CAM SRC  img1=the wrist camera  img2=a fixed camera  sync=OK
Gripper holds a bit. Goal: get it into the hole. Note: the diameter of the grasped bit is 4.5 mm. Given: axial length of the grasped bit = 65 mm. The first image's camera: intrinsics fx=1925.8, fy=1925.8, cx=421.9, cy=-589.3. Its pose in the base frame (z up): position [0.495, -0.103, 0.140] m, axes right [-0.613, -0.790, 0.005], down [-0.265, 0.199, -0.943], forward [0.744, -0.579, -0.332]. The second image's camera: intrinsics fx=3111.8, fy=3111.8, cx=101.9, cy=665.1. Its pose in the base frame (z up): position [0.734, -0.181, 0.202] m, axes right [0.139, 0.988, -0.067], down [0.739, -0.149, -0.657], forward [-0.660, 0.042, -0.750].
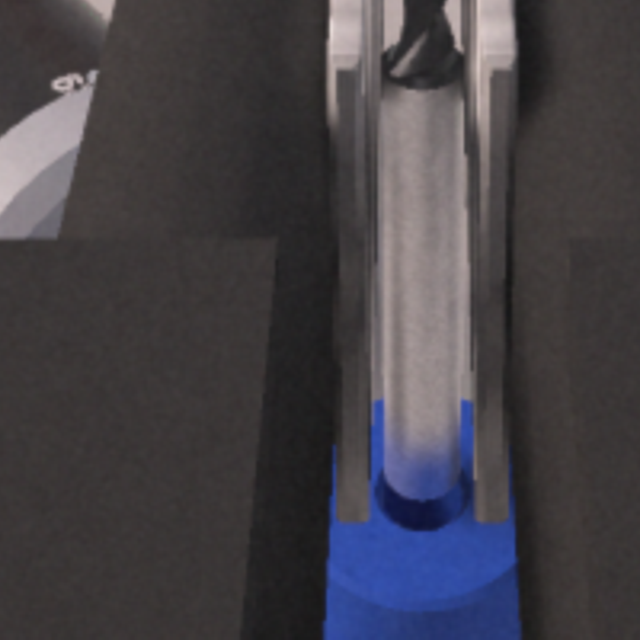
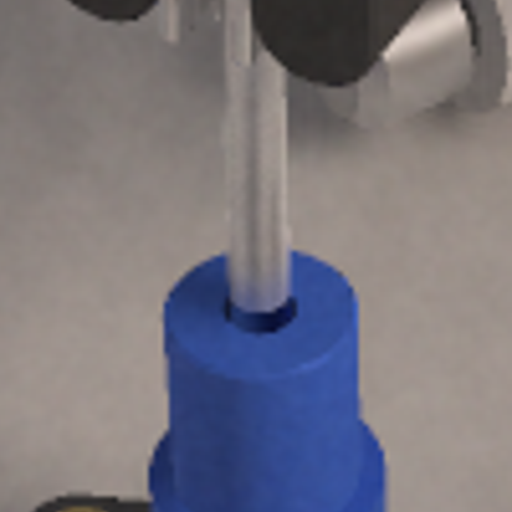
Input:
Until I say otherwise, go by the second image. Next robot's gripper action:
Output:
It's lined up and straight, so guide it straight in.
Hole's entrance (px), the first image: (422, 490)
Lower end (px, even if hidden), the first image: (422, 472)
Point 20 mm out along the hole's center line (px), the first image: (424, 213)
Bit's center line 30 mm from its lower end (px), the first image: (422, 43)
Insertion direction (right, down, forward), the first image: [-0.01, 0.94, 0.33]
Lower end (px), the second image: (259, 297)
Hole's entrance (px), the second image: (260, 308)
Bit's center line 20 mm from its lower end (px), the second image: (253, 83)
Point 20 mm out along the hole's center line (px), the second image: (252, 96)
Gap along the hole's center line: 1.2 mm
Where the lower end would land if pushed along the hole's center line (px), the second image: (259, 309)
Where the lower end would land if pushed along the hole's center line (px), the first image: (422, 488)
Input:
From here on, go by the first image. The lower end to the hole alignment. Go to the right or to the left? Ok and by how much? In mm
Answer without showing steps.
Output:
0.0 mm
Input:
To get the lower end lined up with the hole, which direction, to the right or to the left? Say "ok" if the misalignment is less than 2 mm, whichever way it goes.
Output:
ok
